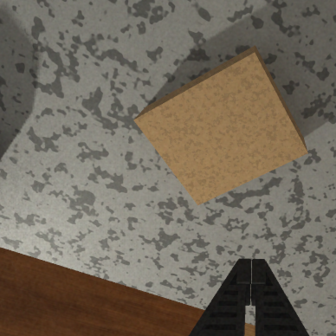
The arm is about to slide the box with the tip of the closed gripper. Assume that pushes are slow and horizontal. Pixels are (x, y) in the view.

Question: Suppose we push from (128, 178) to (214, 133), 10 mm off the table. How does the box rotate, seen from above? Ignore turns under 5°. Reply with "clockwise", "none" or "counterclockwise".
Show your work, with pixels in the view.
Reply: In the view, it goes mostly right.
The center of mass is at (225, 129).
The push's line passes through the center of mass.
Pushing right, through the center of mass, slides it with almost no turn.
Answer: none
